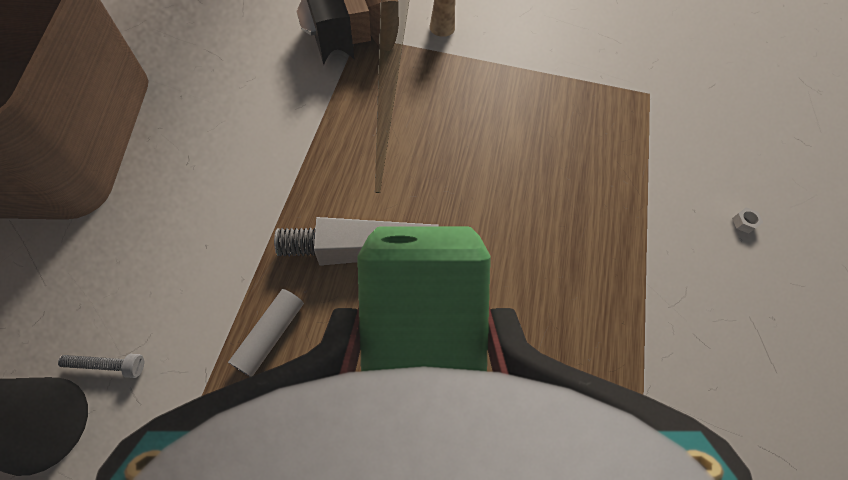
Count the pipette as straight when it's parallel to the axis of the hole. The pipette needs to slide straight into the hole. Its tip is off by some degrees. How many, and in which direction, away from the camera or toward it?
3 degrees, away from the camera.
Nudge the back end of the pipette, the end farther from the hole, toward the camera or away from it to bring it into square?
Away from it
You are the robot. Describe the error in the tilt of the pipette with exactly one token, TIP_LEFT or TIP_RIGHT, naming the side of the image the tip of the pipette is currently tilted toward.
TIP_LEFT
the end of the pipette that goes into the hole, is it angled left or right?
left
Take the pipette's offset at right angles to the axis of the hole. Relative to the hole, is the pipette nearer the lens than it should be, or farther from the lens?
Nearer
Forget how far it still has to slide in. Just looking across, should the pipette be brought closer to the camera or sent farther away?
farther away
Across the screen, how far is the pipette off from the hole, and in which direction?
5.3 mm to the left
